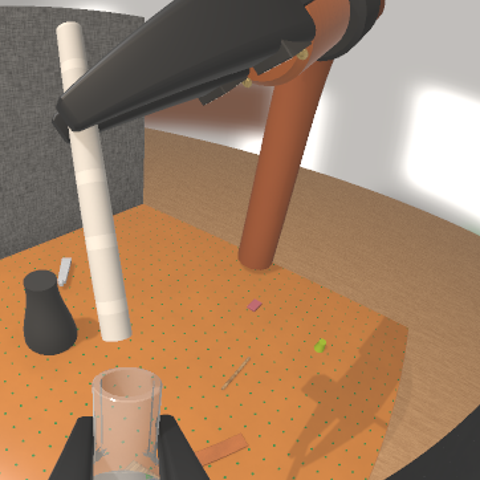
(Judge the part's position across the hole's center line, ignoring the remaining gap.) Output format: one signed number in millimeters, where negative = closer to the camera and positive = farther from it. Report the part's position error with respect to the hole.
-8.8
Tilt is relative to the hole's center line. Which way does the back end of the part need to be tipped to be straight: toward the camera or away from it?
The back end needs to be tipped toward the camera.
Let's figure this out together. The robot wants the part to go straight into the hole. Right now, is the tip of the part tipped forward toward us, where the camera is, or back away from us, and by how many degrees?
Forward toward us, 4 degrees.
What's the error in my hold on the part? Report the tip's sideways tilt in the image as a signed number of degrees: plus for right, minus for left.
9°
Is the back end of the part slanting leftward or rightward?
It slants leftward.
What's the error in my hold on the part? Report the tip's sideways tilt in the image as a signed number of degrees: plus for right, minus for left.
9°
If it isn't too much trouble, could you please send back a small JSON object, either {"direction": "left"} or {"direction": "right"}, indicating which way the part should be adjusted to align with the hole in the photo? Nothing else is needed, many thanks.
{"direction": "right"}
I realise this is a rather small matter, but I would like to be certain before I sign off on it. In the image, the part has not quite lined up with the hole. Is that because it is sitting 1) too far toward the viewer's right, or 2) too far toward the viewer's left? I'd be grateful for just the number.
2
